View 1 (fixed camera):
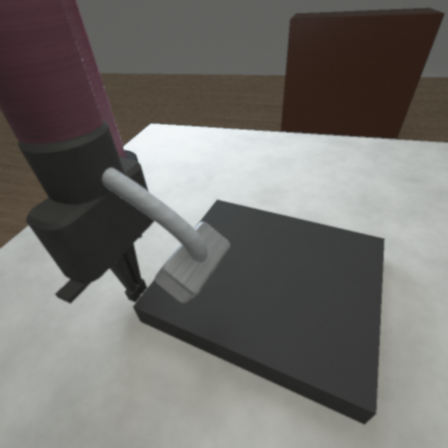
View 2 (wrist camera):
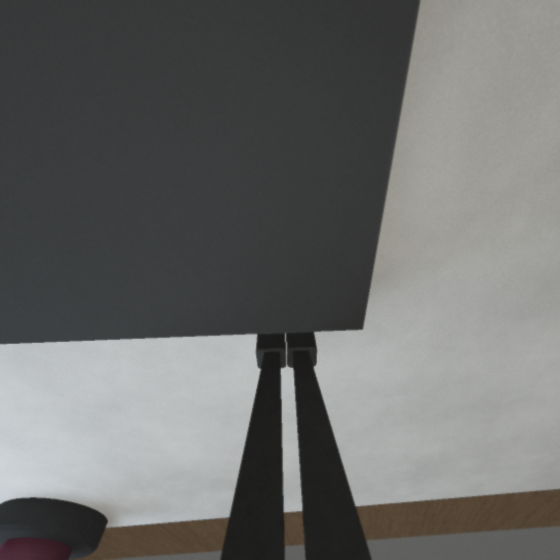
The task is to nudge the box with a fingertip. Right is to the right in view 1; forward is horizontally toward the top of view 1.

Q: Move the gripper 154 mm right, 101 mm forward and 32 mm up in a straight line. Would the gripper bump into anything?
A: Yes
